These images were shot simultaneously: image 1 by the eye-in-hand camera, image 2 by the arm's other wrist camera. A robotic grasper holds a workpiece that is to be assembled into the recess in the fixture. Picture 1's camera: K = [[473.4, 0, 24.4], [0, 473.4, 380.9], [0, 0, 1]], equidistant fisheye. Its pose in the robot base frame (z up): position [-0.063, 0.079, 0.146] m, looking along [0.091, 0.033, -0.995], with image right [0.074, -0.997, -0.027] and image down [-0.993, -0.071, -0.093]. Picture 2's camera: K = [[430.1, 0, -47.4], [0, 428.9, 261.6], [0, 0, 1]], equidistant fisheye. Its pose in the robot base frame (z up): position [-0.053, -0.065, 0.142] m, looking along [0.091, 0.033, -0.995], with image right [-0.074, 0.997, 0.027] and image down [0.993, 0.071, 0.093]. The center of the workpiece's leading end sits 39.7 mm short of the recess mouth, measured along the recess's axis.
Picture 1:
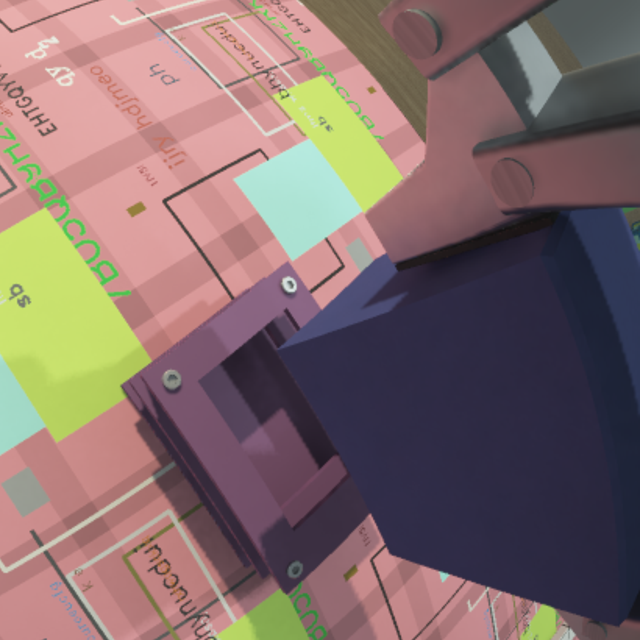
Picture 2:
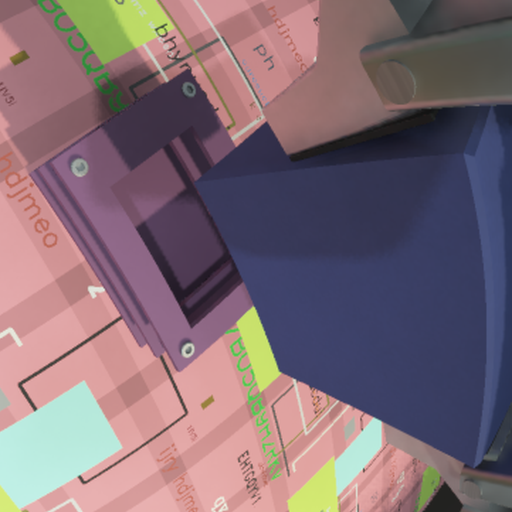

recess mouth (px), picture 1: x=295, y=419
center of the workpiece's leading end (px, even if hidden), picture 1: x=390, y=406
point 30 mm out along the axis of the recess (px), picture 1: x=362, y=416
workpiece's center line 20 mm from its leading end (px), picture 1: x=462, y=399
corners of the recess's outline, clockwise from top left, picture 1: x=197, y=381, x=286, y=307, x=372, y=451, x=293, y=531
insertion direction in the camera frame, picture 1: [0.03, 0.09, 1.00]
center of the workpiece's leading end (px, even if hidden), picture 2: x=288, y=239
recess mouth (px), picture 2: x=196, y=227
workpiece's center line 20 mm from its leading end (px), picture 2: x=357, y=245
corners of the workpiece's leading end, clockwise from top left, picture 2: x=196, y=184, x=281, y=110, x=350, y=282, x=278, y=365
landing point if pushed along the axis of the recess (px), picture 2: x=195, y=233
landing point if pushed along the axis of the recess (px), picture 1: x=294, y=413
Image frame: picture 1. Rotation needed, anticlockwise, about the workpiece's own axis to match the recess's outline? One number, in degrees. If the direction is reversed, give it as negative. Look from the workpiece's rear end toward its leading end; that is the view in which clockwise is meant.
0.0
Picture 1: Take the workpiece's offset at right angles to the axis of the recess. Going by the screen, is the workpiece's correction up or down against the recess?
The correction is down on the screen.
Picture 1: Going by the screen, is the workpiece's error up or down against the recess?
The error is up on the screen.
